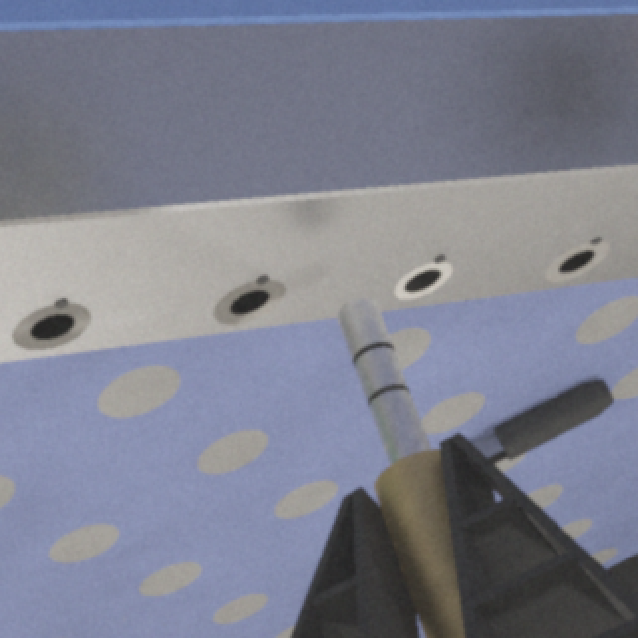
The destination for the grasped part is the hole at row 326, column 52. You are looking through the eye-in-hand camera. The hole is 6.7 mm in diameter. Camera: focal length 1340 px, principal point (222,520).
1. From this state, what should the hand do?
Swing the grasped part's back end 4° to the right and 8° further from the camera, pivoting on its tip. Shift the grasped part 42.6 mm to the left and 13.3 mm nearer to the camera. Then guide it straight in.
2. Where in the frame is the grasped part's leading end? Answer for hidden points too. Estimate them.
(355,307)
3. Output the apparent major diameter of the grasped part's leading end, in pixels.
30
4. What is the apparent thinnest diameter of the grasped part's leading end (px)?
17
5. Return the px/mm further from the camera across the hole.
3.6
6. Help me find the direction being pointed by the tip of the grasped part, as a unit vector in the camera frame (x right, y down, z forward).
[-0.24, -0.85, 0.46]
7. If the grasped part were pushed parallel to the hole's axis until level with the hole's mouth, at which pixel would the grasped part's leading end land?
(335,261)
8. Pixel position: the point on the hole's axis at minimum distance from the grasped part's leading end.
(69,376)
